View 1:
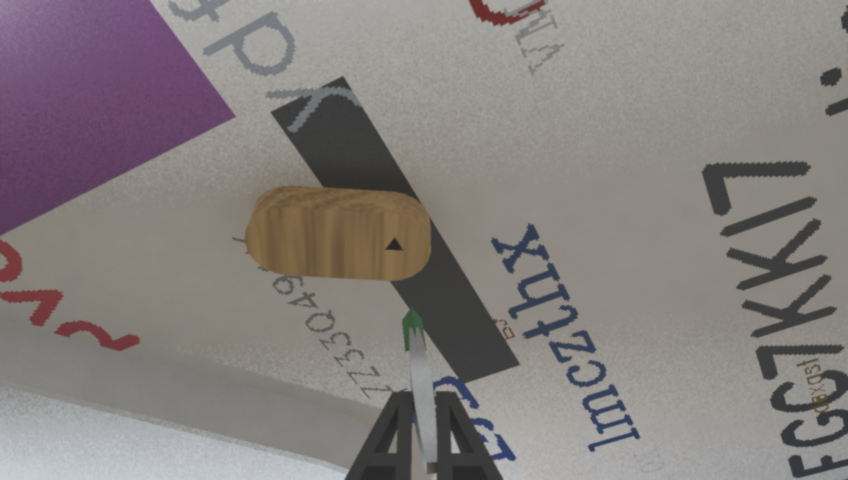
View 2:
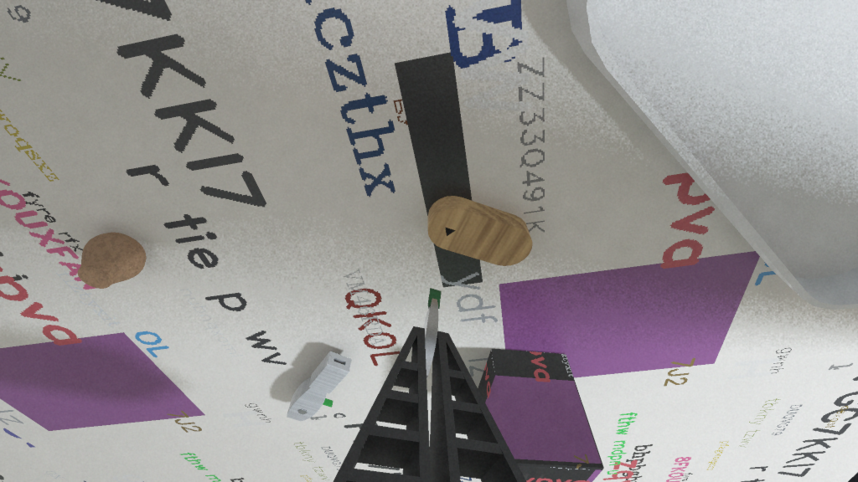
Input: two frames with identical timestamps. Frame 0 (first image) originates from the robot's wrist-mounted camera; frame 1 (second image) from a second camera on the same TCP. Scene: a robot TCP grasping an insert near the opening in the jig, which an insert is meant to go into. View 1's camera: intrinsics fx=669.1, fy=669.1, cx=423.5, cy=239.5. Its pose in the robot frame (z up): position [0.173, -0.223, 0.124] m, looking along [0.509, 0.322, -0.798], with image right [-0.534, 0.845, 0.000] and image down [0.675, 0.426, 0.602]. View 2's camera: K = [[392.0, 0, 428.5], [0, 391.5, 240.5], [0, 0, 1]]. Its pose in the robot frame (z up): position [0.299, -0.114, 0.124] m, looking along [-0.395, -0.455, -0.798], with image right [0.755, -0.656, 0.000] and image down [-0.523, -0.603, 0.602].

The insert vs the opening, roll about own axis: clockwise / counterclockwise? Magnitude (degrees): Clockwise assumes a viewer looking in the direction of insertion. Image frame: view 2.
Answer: Counterclockwise, 4°
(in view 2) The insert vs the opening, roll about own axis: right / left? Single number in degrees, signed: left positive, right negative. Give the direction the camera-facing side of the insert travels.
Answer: +4
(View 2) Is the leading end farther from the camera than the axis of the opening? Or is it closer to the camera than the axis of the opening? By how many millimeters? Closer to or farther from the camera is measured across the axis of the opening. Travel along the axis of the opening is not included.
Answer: Farther, 3.4 mm
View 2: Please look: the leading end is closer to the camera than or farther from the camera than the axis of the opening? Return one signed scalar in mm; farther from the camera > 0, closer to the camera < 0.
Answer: +3.4
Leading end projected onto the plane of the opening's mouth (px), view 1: (413, 226)
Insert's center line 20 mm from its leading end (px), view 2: (428, 341)
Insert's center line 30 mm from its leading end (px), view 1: (430, 458)
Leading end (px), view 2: (434, 291)
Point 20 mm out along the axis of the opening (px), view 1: (390, 308)
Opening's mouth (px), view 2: (449, 231)
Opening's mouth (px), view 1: (394, 245)
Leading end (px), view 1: (411, 315)
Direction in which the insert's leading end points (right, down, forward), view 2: [0.10, -0.57, 0.82]
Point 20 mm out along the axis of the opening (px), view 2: (451, 267)
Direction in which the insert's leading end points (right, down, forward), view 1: [-0.10, -0.60, 0.79]
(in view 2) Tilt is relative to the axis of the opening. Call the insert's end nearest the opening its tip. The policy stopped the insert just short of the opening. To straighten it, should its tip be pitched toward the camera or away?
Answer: Its tip should be pitched toward the camera.
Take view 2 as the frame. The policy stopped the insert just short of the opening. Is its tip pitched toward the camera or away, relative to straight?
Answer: Its tip is pitched away from the camera.
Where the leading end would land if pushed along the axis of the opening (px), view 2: (433, 239)
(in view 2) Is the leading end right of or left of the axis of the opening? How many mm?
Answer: Left, 5.7 mm
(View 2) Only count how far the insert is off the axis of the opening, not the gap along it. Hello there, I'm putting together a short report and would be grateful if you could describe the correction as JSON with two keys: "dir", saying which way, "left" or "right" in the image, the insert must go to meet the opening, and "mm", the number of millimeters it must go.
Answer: {"dir": "right", "mm": 5.7}
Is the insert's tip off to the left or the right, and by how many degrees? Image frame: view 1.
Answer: The left, 6°
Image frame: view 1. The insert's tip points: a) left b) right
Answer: a
